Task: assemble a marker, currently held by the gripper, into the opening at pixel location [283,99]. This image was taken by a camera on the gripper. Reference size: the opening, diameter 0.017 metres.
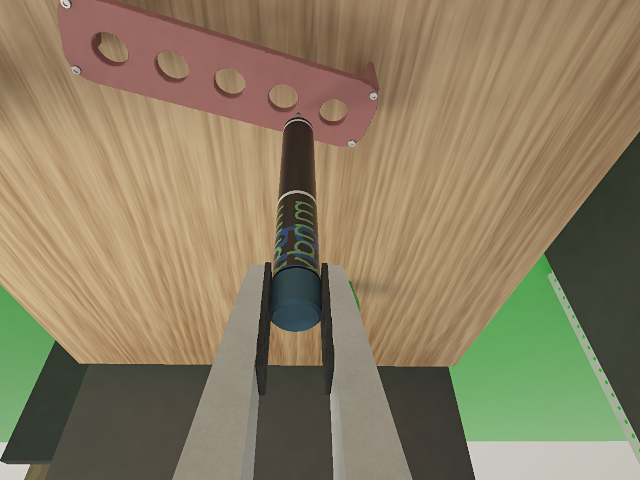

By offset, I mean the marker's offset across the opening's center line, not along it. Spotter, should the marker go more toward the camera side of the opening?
Yes
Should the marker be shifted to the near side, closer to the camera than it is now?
Yes
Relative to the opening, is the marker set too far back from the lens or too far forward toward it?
Too far back from the lens, 6 mm.
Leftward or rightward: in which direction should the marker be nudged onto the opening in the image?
Leftward
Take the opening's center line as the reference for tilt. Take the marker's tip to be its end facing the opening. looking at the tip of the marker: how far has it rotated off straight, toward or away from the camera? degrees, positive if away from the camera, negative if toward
+7°
